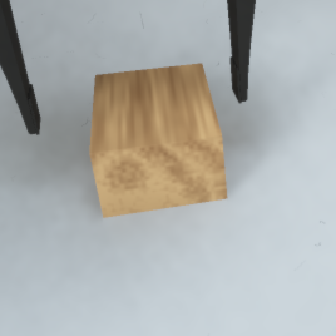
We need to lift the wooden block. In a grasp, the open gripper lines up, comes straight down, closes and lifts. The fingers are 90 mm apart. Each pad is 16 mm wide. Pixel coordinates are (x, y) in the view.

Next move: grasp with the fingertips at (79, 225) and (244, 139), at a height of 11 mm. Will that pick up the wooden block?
No.
